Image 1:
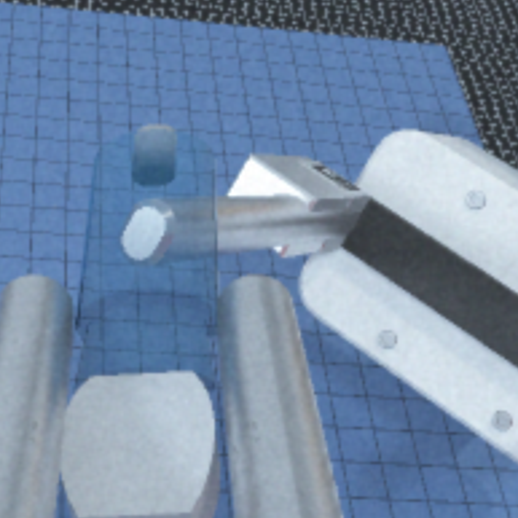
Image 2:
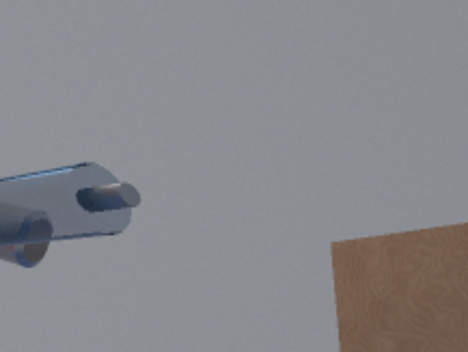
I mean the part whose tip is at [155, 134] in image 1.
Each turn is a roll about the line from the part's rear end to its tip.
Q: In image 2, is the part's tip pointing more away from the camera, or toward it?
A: toward
